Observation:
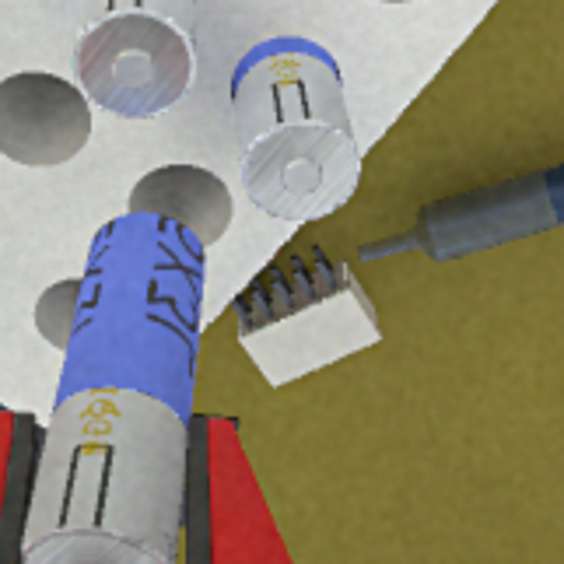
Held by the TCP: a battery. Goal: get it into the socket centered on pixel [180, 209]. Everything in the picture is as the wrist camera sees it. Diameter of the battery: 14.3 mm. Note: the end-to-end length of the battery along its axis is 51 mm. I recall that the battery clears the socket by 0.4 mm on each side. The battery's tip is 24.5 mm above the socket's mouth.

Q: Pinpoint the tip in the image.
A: (147, 257)

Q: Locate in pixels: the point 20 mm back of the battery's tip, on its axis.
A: (129, 366)

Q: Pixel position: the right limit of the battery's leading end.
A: (206, 260)

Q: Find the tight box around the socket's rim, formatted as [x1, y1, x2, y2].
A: [127, 164, 233, 252]

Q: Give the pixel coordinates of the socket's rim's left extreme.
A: (127, 208)

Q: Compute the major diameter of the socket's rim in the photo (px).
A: 106 px

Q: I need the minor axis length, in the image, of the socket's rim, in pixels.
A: 88 px

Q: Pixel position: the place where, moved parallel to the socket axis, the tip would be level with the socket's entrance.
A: (151, 159)

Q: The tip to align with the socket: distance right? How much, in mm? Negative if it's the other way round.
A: 4

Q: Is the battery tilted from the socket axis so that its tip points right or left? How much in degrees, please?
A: right, 4°

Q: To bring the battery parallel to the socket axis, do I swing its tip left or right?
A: left

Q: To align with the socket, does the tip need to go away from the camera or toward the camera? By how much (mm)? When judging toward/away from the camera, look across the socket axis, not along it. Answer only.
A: away, 8 mm

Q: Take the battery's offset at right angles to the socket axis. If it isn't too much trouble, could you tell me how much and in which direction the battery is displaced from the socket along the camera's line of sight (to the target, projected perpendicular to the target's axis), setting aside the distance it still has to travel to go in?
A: 8 mm toward the camera

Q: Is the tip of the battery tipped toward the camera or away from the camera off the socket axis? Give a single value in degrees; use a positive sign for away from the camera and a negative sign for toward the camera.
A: -4

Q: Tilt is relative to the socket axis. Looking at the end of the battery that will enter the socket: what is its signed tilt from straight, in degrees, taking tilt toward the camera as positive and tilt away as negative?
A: 4°
